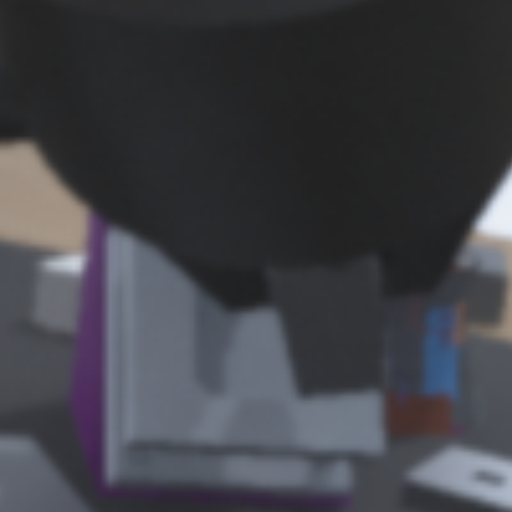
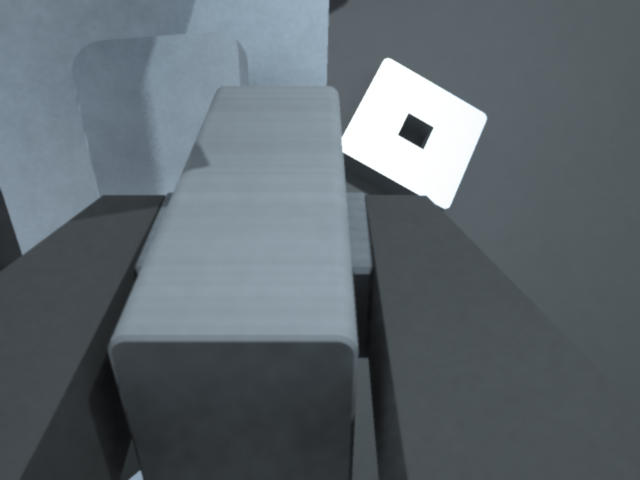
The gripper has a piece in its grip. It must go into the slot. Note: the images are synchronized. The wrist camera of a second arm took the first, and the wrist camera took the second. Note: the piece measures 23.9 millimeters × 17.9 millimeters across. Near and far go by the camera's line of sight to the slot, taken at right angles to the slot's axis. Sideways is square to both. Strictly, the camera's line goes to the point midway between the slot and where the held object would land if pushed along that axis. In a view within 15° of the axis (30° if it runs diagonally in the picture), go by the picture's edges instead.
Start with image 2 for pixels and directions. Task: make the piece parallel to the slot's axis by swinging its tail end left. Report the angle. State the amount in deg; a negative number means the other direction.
-19
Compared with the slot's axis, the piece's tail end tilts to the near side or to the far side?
Near side
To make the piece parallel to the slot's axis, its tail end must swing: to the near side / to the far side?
Far side
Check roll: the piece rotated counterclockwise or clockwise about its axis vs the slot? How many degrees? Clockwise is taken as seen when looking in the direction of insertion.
1° counterclockwise
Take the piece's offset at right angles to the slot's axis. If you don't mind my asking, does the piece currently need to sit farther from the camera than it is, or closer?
closer
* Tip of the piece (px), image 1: [338, 338]
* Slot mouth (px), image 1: [255, 327]
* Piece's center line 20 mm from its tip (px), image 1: [331, 292]
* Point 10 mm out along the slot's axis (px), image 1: [267, 305]
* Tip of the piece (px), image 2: [279, 160]
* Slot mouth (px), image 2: [172, 138]
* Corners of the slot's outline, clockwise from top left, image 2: [64, 43], [246, 29], [255, 211], [106, 236]
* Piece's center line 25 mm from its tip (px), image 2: [267, 253]
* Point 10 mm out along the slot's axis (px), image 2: [184, 167]
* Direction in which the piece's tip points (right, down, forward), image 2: [0.00, -0.55, 0.83]
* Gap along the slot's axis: 0.0052 m
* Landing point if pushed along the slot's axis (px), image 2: [270, 147]
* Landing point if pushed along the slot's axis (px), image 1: [331, 349]
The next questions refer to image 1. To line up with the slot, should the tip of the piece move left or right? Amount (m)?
0.0152 m left
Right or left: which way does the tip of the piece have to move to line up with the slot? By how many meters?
0.0152 m left
